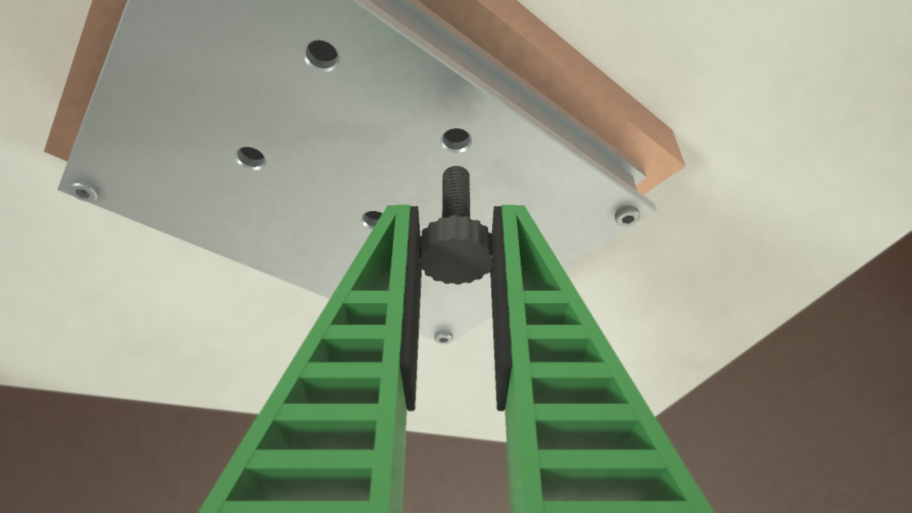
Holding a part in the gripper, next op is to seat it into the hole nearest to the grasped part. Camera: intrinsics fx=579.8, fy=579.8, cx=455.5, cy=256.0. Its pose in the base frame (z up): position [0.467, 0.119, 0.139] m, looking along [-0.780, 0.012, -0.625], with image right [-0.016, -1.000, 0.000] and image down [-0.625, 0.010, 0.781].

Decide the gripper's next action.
It's lined up and straight, so slide it straight in.

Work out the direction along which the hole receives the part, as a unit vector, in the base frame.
[0.00, 0.00, -1.00]

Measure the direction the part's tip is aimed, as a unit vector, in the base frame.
[0.00, 0.00, -1.00]

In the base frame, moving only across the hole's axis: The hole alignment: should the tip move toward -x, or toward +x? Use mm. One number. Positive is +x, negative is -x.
0.0

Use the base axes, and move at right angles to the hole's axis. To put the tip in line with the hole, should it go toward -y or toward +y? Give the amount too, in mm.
0.0 mm
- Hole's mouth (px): x=456, y=140
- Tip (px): x=456, y=175
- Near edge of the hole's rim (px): x=456, y=129
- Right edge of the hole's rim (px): x=470, y=140
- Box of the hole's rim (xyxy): [442, 129, 470, 151]
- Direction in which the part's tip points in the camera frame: [0.00, -0.78, 0.63]
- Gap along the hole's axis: 11.4 mm
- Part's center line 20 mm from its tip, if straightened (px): x=456, y=246
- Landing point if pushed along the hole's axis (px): x=456, y=140
